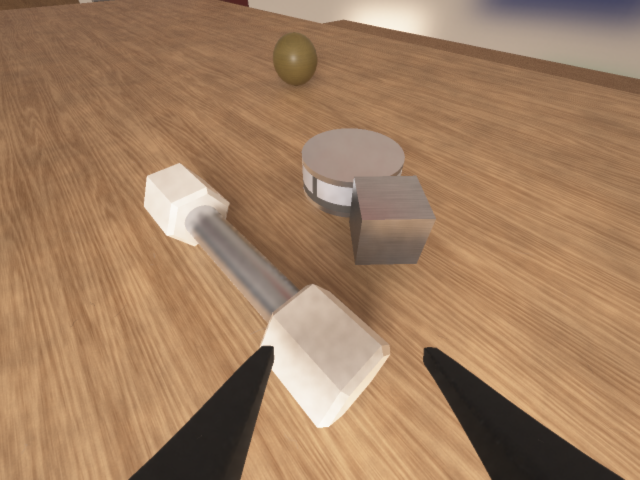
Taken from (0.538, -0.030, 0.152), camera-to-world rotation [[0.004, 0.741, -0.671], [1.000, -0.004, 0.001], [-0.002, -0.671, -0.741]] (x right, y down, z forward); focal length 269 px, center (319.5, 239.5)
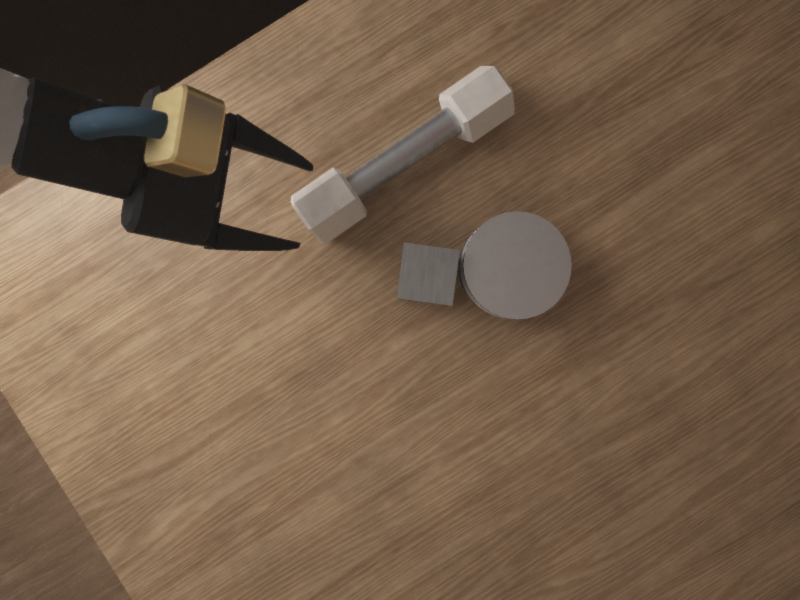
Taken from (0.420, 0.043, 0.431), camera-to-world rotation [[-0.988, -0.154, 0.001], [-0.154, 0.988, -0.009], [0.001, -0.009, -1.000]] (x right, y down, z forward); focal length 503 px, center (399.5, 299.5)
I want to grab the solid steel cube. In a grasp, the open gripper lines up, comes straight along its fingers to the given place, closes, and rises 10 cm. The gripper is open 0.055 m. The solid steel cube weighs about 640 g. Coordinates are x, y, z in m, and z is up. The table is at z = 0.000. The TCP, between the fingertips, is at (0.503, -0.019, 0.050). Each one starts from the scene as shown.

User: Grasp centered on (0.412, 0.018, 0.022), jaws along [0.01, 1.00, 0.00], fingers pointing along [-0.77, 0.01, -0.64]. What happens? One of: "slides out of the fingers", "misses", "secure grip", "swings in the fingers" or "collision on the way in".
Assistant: secure grip

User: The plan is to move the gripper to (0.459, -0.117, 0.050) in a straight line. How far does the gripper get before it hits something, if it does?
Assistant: All the way

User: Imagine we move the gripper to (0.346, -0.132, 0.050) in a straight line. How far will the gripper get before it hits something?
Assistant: All the way
